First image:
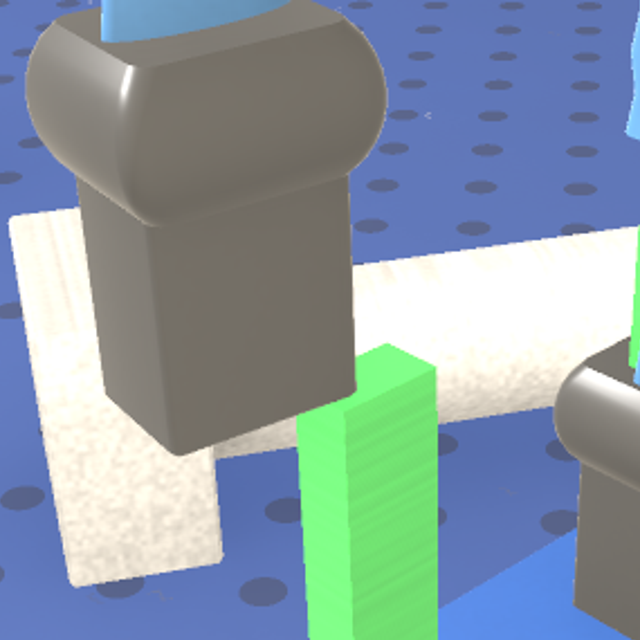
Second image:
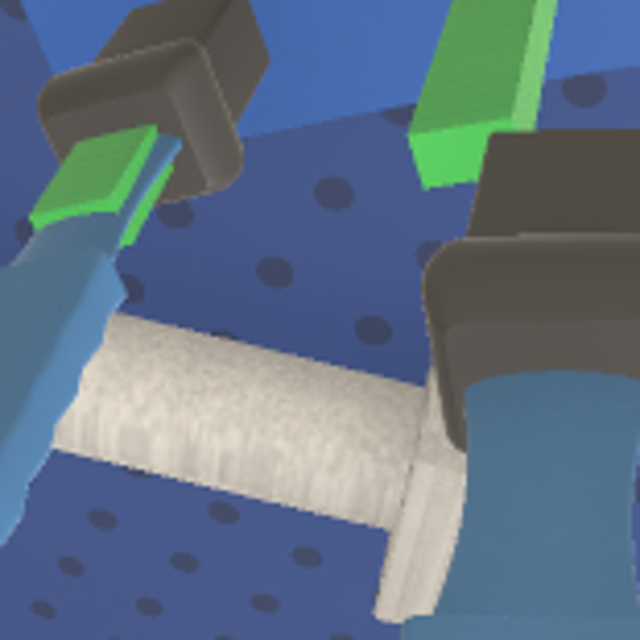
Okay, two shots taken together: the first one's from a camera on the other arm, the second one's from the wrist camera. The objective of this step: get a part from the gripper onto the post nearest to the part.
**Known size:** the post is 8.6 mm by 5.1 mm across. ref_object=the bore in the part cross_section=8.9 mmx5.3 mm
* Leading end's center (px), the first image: (230, 394)
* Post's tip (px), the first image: (366, 375)
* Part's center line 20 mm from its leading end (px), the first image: (205, 107)
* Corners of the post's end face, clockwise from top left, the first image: (294, 385), (386, 342), (437, 366), (343, 411)
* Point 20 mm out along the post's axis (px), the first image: (356, 91)
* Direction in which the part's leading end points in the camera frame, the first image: [0.04, 0.82, 0.57]
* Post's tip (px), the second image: (467, 153)
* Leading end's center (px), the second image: (580, 184)
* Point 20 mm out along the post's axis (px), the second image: (430, 306)
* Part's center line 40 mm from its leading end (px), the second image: (541, 561)
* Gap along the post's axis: 0.01 cm
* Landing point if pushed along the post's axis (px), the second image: (580, 183)
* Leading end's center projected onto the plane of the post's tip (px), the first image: (230, 396)
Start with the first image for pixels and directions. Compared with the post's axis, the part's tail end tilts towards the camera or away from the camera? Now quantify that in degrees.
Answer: 0.0°
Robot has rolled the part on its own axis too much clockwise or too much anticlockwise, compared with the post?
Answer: clockwise
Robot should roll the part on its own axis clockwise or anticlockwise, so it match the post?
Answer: anticlockwise
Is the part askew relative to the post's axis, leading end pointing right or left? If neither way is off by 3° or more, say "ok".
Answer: ok
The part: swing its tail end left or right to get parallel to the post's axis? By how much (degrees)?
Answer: 0.0°
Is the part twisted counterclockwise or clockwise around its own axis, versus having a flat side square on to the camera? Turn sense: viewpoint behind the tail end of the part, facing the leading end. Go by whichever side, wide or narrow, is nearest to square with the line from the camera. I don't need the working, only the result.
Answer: Counterclockwise
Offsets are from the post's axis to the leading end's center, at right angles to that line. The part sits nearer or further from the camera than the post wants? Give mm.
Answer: Nearer, 1.8 mm.
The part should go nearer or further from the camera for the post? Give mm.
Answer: Further, 1.8 mm.
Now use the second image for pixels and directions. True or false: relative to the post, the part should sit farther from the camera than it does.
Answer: False
